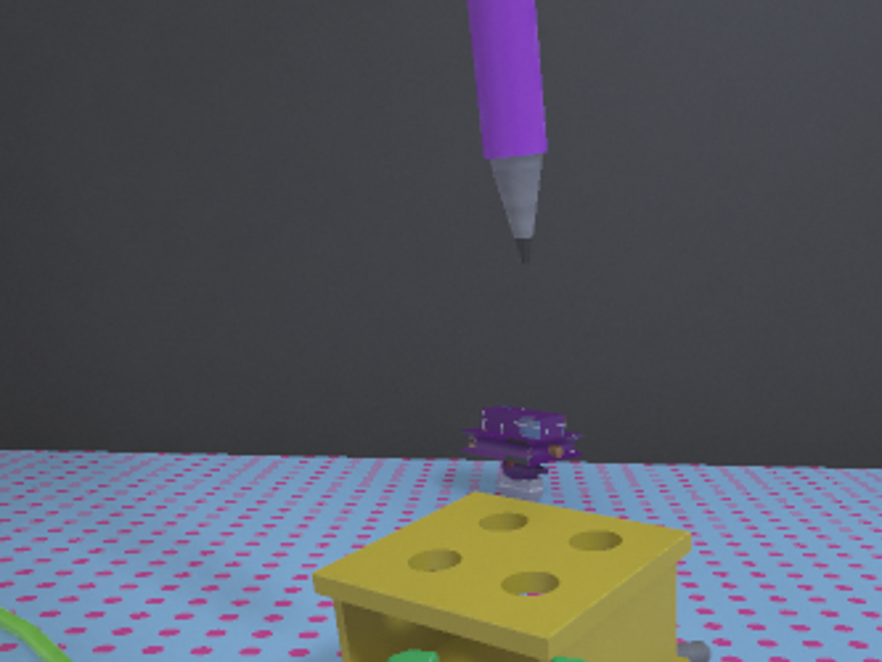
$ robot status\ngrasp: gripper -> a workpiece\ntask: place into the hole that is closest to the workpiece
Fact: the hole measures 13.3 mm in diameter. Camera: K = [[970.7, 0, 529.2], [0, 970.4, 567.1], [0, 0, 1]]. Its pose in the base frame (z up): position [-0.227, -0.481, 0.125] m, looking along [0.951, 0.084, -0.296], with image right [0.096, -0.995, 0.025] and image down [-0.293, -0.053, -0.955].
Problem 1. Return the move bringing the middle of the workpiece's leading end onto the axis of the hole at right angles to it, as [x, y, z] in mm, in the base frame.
[-2.4, 2.8, -0.5]

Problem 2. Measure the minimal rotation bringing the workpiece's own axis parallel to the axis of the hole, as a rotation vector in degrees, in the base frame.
[2, 1, 0]

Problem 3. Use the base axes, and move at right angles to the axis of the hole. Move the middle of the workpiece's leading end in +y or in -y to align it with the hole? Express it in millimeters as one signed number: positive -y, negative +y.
-2.8

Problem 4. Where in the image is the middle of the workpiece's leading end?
[526, 263]

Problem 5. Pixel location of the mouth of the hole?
[530, 583]

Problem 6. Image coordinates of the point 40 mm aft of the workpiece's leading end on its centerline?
[504, 35]

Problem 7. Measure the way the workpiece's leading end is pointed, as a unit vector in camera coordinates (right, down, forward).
[0.10, 0.90, 0.42]

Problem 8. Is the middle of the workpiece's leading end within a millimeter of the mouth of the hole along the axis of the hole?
no

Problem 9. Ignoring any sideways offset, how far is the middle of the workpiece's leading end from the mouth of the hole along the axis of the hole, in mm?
69.0 mm

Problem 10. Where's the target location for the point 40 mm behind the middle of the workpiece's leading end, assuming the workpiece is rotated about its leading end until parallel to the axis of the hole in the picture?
[513, 35]

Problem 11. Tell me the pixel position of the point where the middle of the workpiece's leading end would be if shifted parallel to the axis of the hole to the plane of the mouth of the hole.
[543, 578]

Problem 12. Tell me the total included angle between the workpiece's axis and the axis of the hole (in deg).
2°
